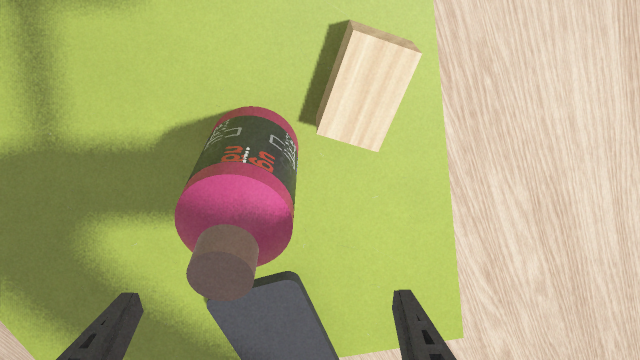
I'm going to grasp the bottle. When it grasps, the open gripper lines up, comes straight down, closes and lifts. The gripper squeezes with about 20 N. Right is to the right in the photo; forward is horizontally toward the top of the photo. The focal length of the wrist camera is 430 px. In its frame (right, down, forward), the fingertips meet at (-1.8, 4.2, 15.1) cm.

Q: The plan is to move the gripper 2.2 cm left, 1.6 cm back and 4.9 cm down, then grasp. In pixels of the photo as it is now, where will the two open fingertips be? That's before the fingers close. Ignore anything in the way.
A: (137, 247) and (326, 245)

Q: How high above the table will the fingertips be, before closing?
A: 9.6 cm

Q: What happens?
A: It's held firmly, and lifts cleanly.
